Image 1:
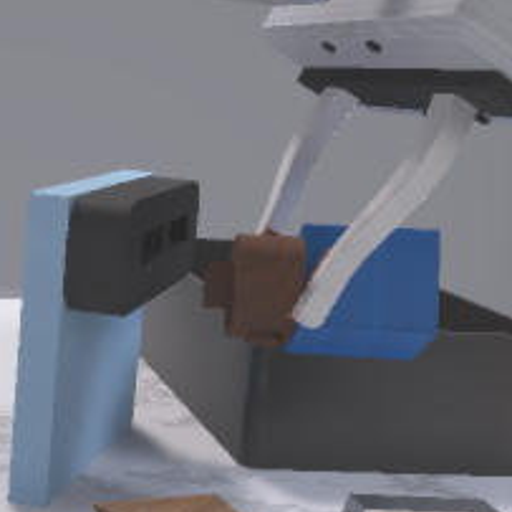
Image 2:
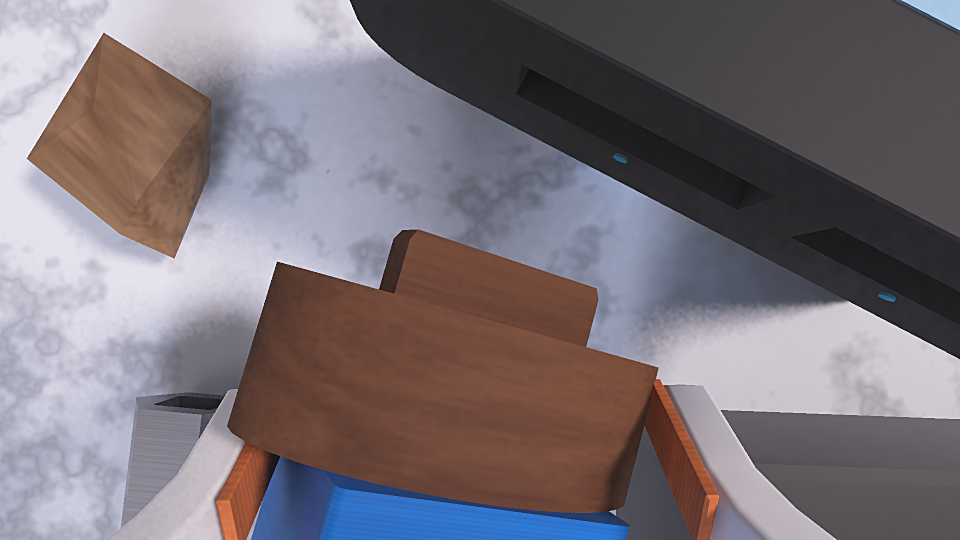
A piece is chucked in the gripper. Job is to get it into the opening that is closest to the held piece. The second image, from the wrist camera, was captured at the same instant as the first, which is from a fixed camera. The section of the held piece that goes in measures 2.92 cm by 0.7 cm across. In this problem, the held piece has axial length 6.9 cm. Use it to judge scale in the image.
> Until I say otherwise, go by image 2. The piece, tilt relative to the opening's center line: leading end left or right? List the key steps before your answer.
Leading end at (502, 260)
30 mm back along its center line: (443, 476)
If it were straight, that would be at (399, 456)
The difference has a component of 48.0 px right
At about 7.47 px/mm, that's 48.0 / 7.47 = 6.4 mm
Its rear end leans asin(6.4 / 30) = 12° that way, so its leading end points left
Final answer: Left

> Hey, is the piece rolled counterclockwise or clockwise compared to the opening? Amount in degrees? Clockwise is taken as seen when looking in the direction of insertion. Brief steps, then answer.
Across its leading end, its midline runs from (409, 229) to (583, 286)
Matched to the opening, that would run from (404, 233) to (599, 287)
So it's rolled about 25° clockwise
Final answer: Clockwise, 25°

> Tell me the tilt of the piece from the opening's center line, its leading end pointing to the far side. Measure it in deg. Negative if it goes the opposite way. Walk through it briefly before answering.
If it were straight, the piece would be seen about 86° from end-on
It's seen about 84° from end-on
Its rear end leans 86 - 84 = 2° to the near side, so its leading end points to the far side
Final answer: 2

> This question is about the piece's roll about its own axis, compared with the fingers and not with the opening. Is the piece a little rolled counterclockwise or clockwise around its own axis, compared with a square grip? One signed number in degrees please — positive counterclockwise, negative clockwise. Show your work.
Across its leading end, its midline runs from (409, 229) to (583, 286)
Square in the fingers, that would run from (404, 233) to (599, 287)
So it's rolled about 25° clockwise
Final answer: -25

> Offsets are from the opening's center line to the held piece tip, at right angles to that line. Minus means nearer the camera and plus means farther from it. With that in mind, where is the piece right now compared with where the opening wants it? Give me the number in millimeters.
+9.8 mm

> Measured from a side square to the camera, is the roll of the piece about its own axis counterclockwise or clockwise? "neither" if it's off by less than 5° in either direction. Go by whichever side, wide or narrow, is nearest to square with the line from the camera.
Clockwise
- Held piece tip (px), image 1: (204, 285)
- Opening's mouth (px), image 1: (153, 244)
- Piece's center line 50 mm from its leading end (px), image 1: (364, 293)
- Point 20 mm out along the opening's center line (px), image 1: (213, 250)
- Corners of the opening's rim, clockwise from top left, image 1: (143, 233), (165, 223), (162, 253), (140, 265)
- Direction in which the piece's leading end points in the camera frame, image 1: [-0.99, -0.07, 0.11]
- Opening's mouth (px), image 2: (636, 141)
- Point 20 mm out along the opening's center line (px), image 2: (561, 287)
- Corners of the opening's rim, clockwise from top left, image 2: (521, 64), (776, 196), (737, 209), (515, 94)
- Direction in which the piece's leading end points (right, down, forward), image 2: [0.27, -0.96, 0.08]
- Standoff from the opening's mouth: 19.6 mm
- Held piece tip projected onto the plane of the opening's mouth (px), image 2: (568, 135)
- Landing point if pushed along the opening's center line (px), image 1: (145, 278)

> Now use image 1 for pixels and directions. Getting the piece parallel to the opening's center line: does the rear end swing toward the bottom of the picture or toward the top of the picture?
Down

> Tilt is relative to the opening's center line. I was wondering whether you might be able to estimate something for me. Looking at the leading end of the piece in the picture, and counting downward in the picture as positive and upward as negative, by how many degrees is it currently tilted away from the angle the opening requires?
+3°
